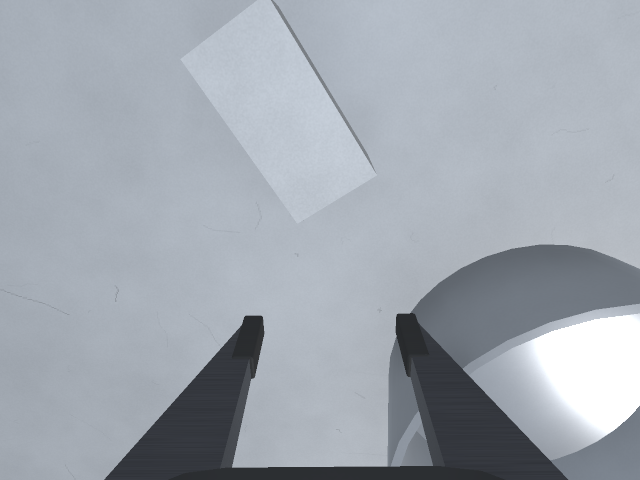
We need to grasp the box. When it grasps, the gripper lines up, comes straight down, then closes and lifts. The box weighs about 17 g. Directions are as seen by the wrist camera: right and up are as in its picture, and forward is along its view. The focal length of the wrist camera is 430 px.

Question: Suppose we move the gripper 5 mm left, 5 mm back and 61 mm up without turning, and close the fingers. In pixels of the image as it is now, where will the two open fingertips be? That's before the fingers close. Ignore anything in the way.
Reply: (247, 157) and (383, 154)

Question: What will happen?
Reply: It's held firmly, and lifts cleanly.
